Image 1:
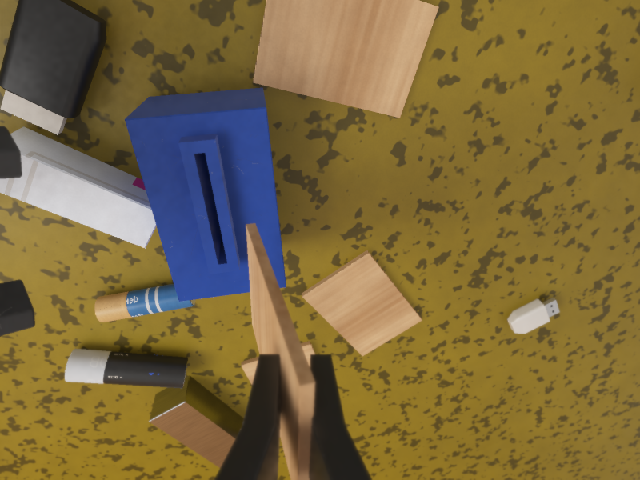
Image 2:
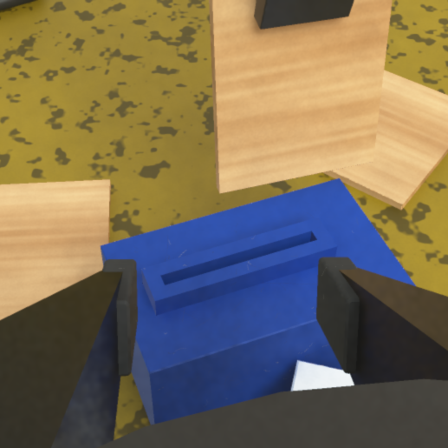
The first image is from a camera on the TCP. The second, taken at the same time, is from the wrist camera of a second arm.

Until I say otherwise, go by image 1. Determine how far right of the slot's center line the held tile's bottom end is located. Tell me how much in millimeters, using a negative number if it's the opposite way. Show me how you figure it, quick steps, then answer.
Leading end at [253, 277], slot at [212, 213]
Gap along the axis ≈ 14.2 mm
Pushed straight in, it lands at [253, 257]
Its miss has a component of 43.6 px right
Scale that way ≈ 2.51 px/mm
Offset = 43.6 / 2.51 = 17.4 mm
So: +17.4

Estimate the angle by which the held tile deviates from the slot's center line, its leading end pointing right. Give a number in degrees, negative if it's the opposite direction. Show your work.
Leading end at [253, 277]
50 mm back along its center line: [283, 379]
If it were straight, that would be at [255, 383]
The difference has a component of 27.8 px right
At about 3.52 px/mm, that's 27.8 / 3.52 = 7.9 mm
Its back end leans asin(7.9 / 50) = 9° that way, so its leading end points left
So: -9

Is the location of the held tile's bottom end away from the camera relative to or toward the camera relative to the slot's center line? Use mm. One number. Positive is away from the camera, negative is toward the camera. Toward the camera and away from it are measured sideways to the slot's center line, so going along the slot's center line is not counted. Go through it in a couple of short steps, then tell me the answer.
Image 1: leading end at [253, 277], slot at [212, 213]
Image 2: leading end at [295, 174], slot at [240, 257]
Let g be the gap along the axis, d the offset away from image 1's camera, and s the offset to the right in image 1
s ≈ 17.4 mm
In image 1 it looks 22.0 mm out along the axis: 0.47 g + 0.88 d - 0.11 s = 22.0
In image 2 it looks 25.4 mm out along the axis: 0.64 g + 0.17 d + 0.75 s = 25.4
Solving: g = 14.1 mm, d = 19.7 mm
So: +19.7
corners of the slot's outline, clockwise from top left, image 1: [193, 153], [204, 152], [227, 263], [218, 264]
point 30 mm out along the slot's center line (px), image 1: [204, 255]
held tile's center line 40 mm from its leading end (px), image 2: [300, 50]
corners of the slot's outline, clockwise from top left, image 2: [160, 275], [311, 230], [317, 239], [164, 285]
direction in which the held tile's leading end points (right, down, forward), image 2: [0.07, 0.76, 0.65]
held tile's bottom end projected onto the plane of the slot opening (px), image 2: [291, 207]
